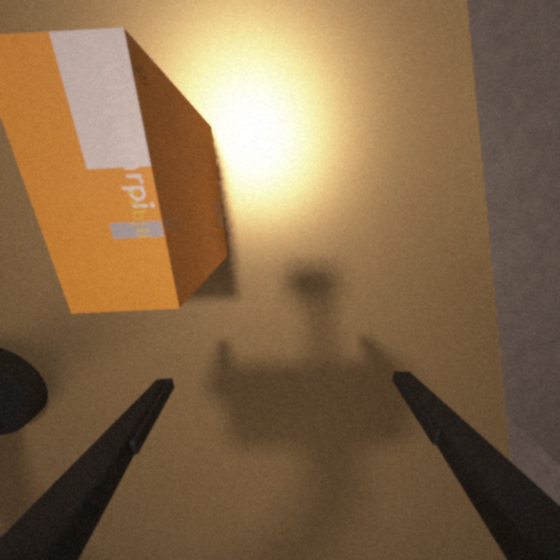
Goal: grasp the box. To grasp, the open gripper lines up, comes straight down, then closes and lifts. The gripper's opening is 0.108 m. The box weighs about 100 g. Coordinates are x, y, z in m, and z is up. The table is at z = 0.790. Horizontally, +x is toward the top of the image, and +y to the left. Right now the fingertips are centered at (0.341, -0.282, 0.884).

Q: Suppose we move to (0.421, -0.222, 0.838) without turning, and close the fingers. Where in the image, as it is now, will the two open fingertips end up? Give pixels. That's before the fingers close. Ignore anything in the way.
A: (81, 210) and (271, 204)

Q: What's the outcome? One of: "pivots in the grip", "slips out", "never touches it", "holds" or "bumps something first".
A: holds

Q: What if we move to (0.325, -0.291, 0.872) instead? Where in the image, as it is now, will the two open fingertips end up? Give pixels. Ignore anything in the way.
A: (202, 389) and (393, 384)

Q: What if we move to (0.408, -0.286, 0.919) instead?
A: (100, 271) and (504, 258)
